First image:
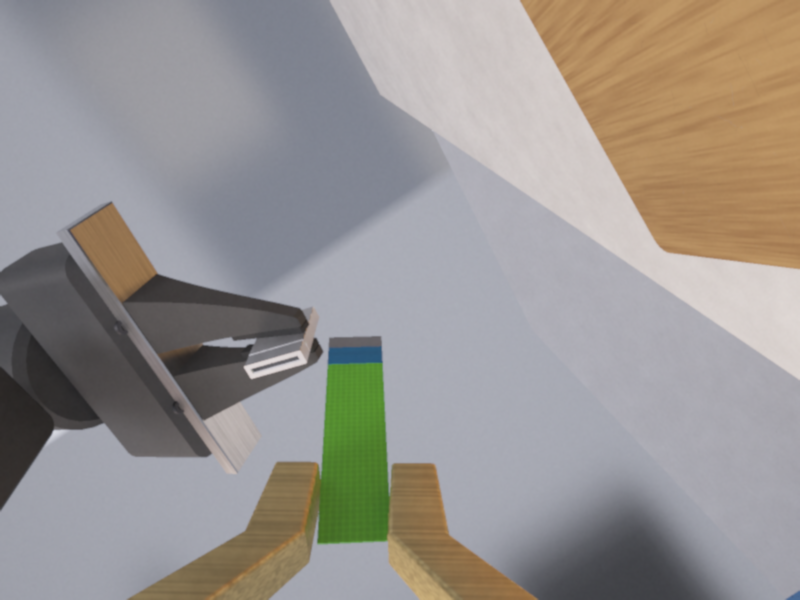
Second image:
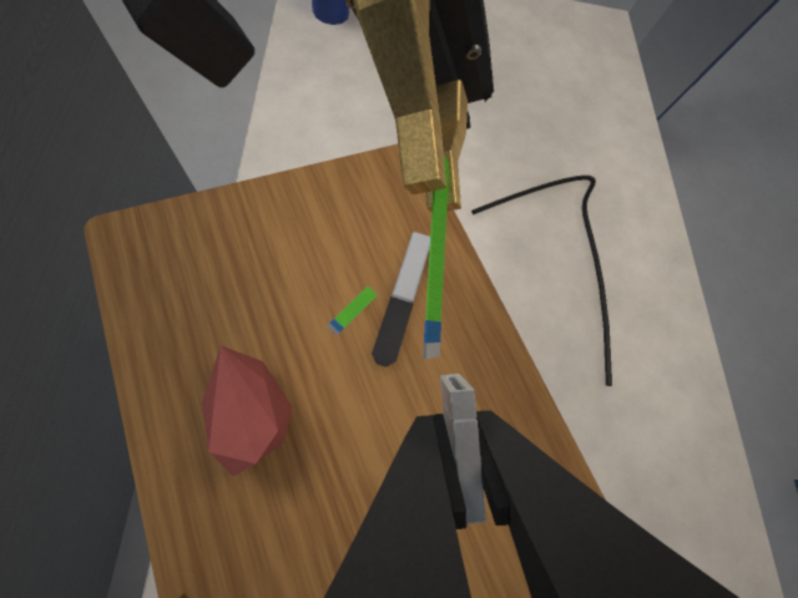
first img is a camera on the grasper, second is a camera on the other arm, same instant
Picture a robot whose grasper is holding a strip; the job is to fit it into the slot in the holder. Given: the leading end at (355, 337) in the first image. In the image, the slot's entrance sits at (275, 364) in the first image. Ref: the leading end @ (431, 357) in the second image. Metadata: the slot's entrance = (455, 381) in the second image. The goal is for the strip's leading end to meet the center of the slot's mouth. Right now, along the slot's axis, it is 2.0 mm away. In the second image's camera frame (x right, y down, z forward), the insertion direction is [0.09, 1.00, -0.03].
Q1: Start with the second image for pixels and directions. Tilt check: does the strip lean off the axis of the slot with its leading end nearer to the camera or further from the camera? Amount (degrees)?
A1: nearer, 3 degrees
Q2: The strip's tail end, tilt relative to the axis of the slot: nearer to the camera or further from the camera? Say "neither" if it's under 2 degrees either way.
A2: further
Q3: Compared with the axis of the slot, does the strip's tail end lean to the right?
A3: yes
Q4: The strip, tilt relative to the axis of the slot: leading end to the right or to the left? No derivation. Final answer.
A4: left
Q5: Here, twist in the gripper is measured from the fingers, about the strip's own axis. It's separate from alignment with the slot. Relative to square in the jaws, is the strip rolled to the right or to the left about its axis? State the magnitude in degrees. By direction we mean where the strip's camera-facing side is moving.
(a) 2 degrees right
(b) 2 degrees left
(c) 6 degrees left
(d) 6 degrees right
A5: b
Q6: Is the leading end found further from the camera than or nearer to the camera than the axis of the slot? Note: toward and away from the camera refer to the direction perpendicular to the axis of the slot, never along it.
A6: further
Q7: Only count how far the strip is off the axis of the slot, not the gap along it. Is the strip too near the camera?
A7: No
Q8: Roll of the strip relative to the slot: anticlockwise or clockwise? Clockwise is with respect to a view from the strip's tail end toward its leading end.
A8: clockwise
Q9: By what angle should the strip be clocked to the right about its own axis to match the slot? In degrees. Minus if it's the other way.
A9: 21
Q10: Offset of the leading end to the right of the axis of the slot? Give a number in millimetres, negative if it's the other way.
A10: -4.9
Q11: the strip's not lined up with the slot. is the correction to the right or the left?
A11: to the right
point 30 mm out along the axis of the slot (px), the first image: (247, 442)
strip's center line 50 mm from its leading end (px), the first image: (354, 506)
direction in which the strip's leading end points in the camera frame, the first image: [-0.05, -0.61, 0.79]
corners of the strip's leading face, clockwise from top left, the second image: (422, 358), (436, 355), (439, 356), (426, 359)
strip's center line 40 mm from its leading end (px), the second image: (439, 214)
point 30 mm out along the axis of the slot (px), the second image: (442, 236)
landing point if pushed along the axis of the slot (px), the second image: (432, 364)
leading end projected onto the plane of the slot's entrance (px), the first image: (356, 333)
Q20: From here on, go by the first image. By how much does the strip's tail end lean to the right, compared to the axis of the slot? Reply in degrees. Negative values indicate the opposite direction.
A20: 7
